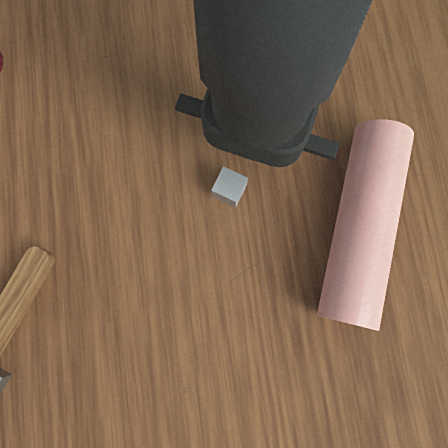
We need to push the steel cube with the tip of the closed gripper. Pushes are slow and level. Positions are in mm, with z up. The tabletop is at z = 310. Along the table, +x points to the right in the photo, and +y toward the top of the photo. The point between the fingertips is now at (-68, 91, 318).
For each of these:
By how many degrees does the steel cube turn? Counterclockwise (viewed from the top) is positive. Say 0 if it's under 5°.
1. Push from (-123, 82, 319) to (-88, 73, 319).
-16
